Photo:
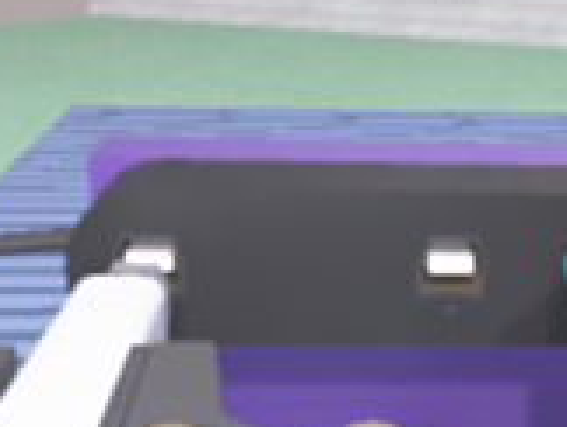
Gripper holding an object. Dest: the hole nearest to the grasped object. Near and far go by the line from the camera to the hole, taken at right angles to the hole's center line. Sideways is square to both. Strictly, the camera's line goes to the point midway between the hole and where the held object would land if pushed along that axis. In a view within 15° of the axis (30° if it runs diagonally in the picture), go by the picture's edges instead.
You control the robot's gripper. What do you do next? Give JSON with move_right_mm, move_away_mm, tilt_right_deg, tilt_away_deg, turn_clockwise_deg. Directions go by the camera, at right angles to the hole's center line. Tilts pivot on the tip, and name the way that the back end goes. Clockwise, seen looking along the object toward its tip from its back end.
{"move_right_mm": -0.1, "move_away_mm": -0.2, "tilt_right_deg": 0, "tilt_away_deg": 0, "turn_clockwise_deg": 0}

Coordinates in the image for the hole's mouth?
[148, 264]

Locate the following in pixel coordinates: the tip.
[138, 286]

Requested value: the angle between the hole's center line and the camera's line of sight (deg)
20

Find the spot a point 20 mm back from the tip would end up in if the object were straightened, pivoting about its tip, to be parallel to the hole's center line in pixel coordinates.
[111, 345]

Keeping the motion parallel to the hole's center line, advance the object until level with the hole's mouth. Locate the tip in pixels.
[148, 265]

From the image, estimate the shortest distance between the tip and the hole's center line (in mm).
0.2
